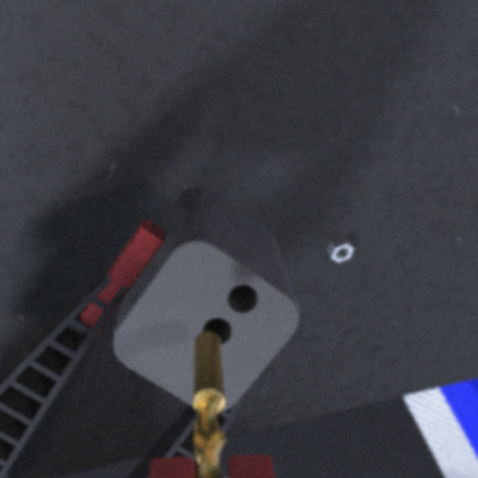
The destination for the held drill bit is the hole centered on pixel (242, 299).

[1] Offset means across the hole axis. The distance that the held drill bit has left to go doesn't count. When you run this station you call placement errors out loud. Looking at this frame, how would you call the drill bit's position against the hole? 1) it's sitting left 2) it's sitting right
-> 1

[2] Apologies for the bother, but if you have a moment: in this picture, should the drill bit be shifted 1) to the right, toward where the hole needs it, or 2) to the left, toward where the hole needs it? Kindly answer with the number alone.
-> 1

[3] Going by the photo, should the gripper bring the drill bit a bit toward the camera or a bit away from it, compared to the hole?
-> A bit toward the camera, 5.9 mm.

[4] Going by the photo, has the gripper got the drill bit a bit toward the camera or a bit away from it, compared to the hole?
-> A bit away from the camera, 5.9 mm.
